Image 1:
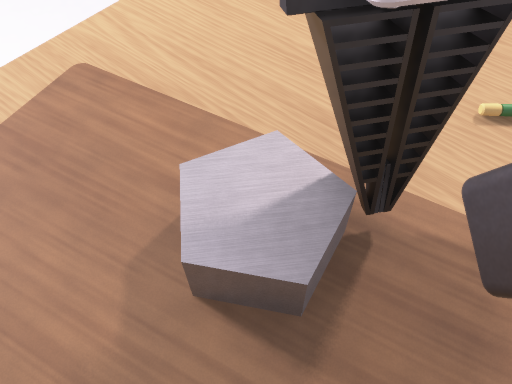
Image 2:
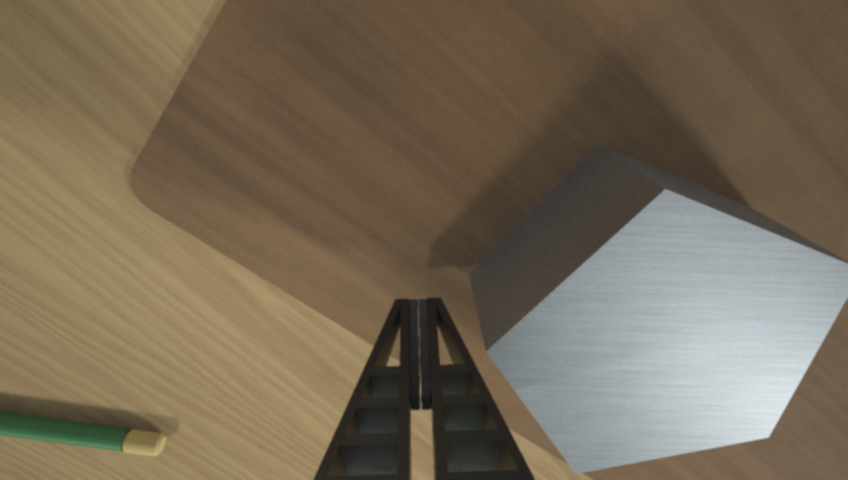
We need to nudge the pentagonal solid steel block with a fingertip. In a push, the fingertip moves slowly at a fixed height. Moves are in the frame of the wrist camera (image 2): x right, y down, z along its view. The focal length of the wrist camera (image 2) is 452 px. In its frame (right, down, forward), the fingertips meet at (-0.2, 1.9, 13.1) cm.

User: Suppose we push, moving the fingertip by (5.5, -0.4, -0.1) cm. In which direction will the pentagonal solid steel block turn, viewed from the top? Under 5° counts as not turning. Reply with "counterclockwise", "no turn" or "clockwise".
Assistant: clockwise
